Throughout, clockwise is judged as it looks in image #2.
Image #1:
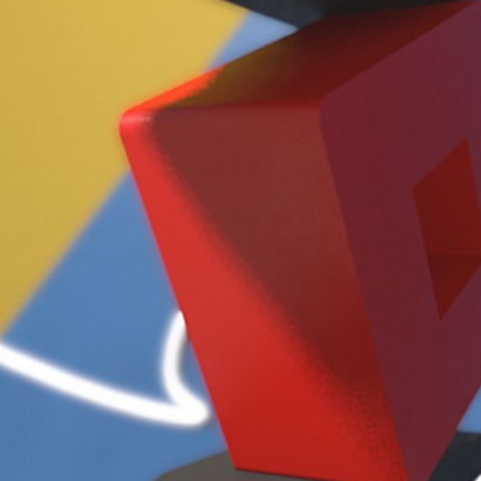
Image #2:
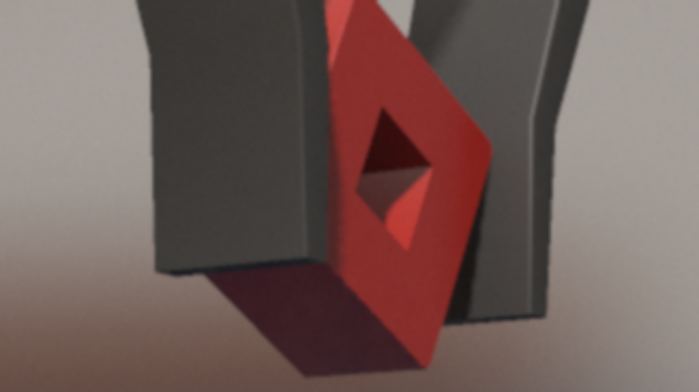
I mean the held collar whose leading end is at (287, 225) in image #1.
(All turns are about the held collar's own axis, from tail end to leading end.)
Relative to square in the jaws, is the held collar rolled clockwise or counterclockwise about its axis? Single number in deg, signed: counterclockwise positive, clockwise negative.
-25

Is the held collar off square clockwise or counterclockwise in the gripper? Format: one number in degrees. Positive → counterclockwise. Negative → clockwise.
-25
